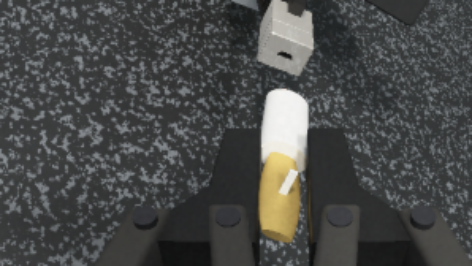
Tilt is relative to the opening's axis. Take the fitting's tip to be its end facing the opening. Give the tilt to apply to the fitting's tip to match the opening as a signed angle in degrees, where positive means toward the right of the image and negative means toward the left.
-2°

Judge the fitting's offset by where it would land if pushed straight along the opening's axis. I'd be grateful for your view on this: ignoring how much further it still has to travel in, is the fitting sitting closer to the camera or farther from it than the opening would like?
closer

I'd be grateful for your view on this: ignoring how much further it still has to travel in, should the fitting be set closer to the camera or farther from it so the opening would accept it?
farther

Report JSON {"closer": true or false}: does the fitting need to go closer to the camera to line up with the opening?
{"closer": false}

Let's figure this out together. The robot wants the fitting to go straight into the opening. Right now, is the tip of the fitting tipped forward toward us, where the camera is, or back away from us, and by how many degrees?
Back away from us, 9 degrees.

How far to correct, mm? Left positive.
0.9 mm
